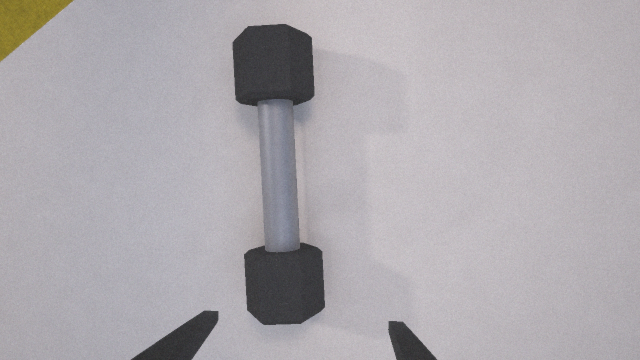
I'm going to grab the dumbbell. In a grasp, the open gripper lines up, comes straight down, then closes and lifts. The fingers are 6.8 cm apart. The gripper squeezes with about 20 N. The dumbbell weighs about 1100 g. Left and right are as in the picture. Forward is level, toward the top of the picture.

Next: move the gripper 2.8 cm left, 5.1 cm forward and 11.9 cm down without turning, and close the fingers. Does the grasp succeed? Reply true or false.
true

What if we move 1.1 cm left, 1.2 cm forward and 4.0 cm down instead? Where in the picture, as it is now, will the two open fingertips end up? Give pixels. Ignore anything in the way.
[219, 262] and [355, 269]

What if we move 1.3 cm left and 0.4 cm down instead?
[189, 312] and [354, 321]

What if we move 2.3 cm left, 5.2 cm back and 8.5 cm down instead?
[221, 349] and [331, 355]

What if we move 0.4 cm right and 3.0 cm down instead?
[245, 292] and [388, 300]
